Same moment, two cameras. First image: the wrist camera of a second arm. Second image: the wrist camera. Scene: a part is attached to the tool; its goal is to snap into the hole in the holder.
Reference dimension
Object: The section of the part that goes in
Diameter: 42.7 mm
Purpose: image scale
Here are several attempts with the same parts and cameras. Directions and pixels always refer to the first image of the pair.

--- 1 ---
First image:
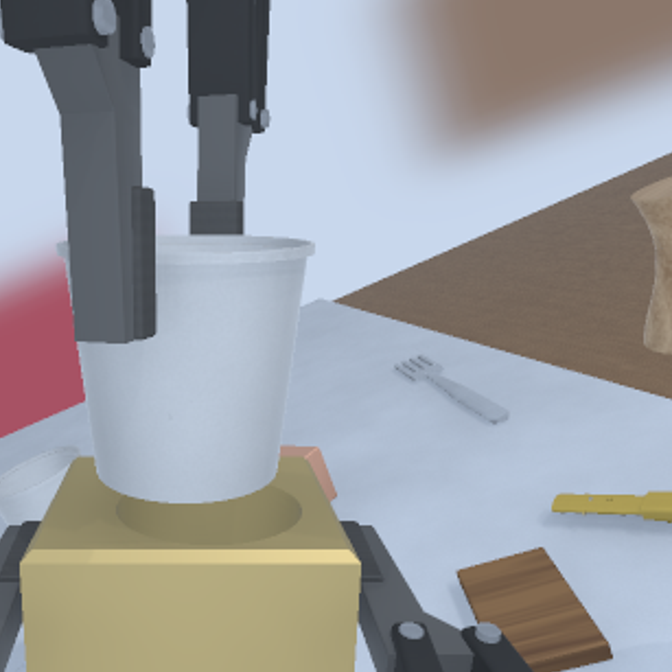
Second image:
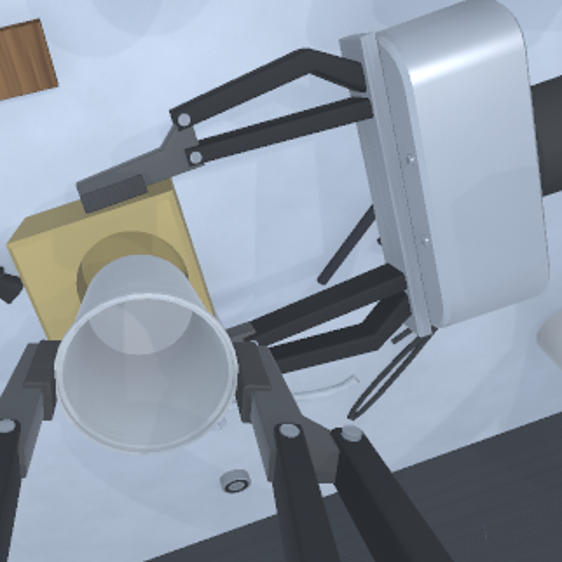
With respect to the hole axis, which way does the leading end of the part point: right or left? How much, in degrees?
0 degrees
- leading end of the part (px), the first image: (186, 466)
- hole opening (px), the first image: (208, 506)
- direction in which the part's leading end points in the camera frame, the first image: [0.00, 0.95, 0.30]
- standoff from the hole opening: 10.7 mm

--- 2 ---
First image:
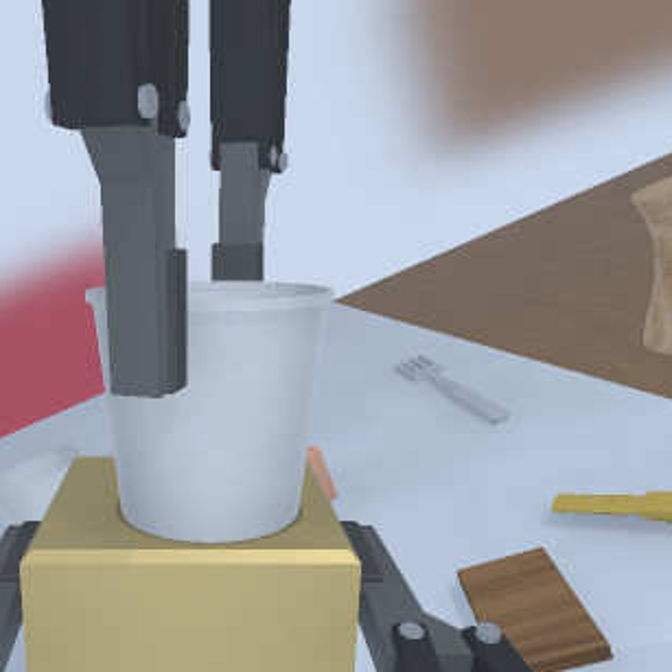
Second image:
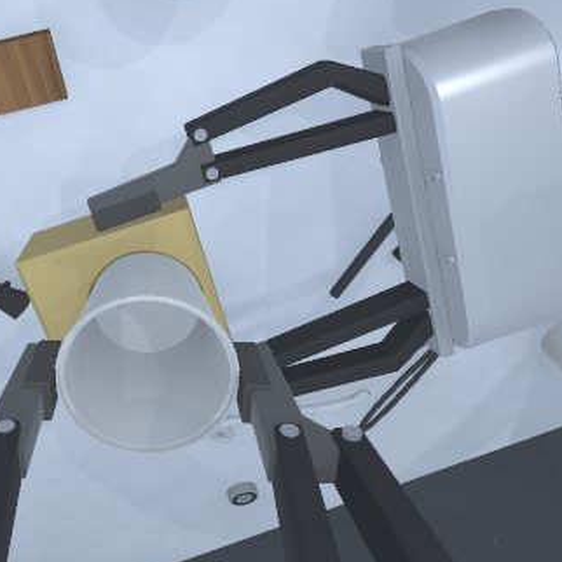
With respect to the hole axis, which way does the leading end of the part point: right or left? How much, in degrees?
0 degrees
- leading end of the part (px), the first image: (209, 505)
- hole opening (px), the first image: (208, 506)
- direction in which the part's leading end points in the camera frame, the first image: [0.01, 0.97, 0.25]
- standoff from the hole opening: 0.3 mm

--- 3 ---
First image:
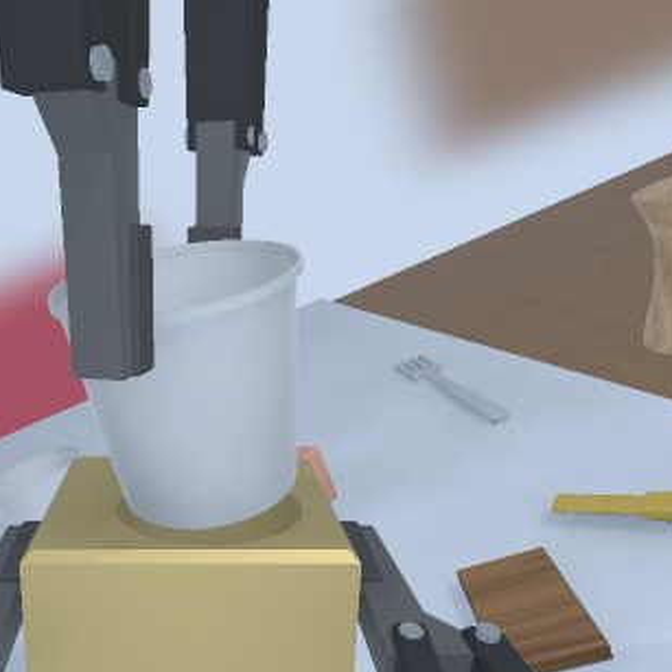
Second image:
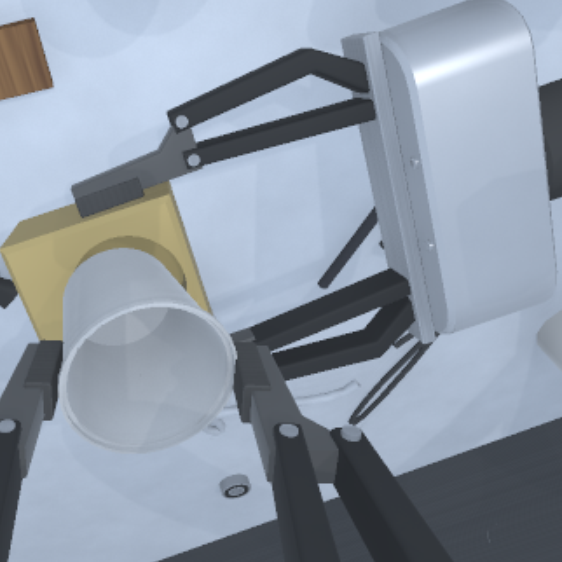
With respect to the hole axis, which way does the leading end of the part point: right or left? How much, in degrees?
9 degrees right
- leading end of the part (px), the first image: (209, 478)
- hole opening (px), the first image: (208, 506)
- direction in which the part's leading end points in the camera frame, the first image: [0.16, 0.89, 0.43]
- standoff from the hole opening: 5.8 mm

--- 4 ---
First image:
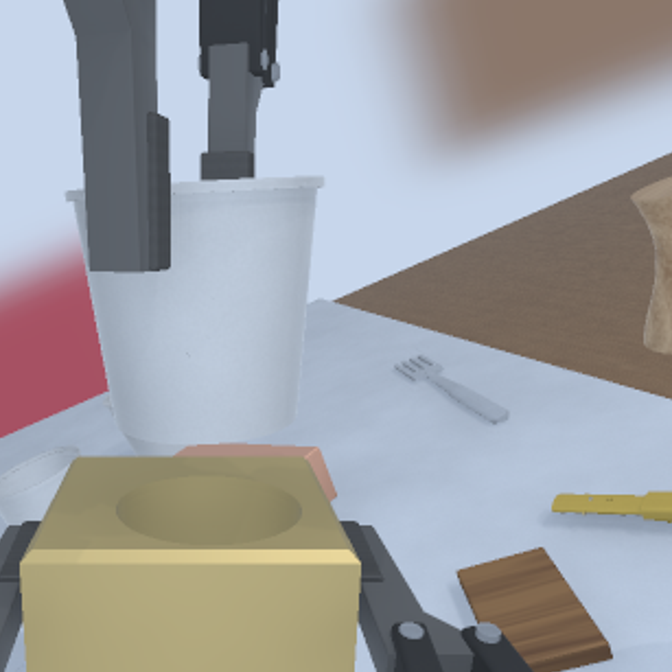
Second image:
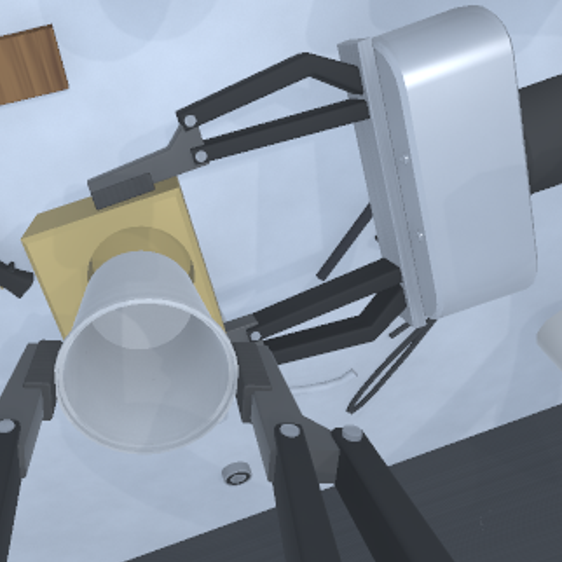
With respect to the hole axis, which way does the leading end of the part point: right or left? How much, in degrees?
3 degrees right
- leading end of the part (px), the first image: (205, 415)
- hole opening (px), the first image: (208, 506)
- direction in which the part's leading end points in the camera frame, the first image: [0.05, 0.96, 0.28]
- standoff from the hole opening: 22.8 mm
